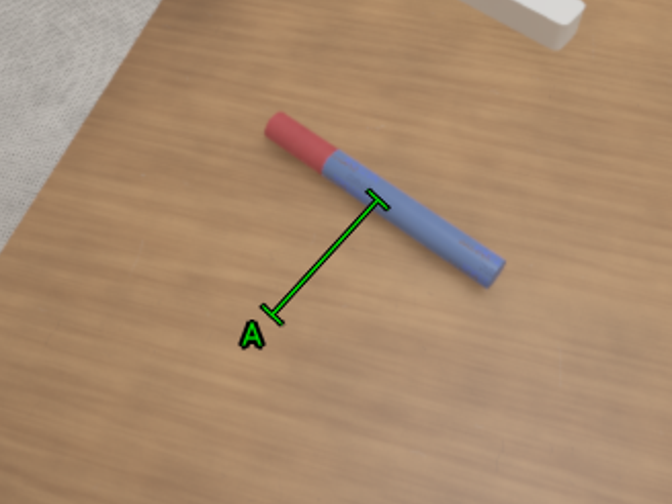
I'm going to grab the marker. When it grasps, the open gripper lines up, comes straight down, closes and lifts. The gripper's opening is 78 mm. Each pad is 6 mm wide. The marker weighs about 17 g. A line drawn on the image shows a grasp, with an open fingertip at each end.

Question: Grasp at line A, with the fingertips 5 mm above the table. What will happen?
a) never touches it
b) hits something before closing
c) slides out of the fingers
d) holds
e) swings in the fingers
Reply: b
